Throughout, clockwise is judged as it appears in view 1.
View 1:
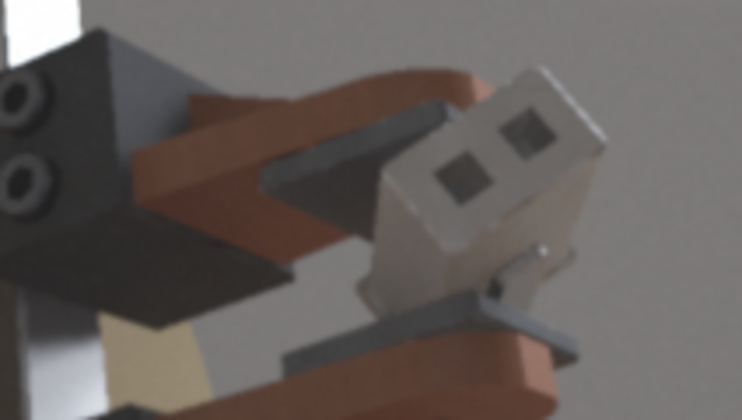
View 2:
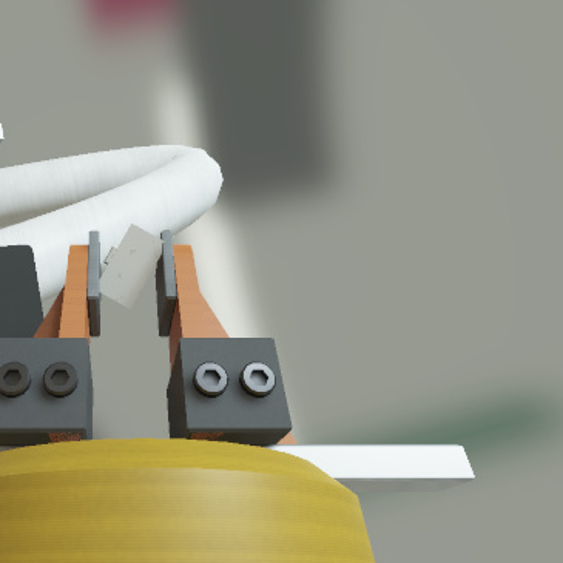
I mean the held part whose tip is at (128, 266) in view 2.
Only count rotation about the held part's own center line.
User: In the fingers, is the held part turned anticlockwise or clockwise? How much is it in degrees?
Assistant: anticlockwise, 29°
